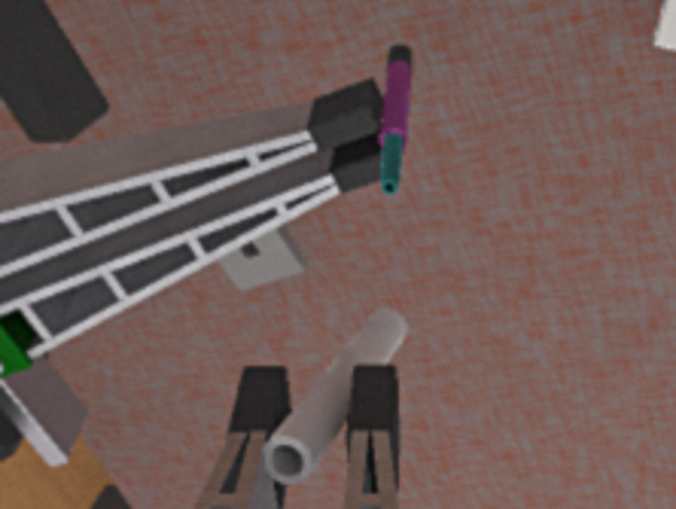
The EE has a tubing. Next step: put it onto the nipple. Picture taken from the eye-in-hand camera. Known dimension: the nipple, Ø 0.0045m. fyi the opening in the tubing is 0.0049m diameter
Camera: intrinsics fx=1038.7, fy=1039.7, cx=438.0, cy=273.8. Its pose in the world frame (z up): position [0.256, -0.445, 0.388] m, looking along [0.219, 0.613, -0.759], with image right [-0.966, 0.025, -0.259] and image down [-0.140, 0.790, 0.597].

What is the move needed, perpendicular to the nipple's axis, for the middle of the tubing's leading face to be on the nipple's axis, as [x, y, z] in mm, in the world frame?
[0.5, -10.4, -0.5]
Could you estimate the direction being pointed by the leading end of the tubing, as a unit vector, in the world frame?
[0.03, 0.33, -0.94]
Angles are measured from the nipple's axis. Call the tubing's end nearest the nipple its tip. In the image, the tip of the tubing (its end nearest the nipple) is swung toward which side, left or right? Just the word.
right
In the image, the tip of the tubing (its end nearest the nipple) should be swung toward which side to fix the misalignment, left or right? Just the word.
left
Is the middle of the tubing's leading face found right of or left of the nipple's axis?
Right
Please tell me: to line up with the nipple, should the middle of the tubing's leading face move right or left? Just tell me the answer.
Left
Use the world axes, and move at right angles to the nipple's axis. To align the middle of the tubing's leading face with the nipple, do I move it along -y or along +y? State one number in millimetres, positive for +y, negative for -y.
-10
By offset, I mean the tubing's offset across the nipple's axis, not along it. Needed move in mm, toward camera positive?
10 mm
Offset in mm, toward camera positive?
-10 mm
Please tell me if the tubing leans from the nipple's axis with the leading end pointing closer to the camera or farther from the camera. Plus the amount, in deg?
Farther, 14.8 deg
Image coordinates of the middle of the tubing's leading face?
(387, 326)
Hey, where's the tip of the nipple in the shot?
(389, 187)
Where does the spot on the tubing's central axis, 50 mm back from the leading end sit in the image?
(292, 452)
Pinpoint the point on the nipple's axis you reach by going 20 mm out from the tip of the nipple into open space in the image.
(385, 240)
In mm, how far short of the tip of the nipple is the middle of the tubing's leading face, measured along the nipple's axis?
33 mm
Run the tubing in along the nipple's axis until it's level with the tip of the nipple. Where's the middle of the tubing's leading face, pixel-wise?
(394, 231)
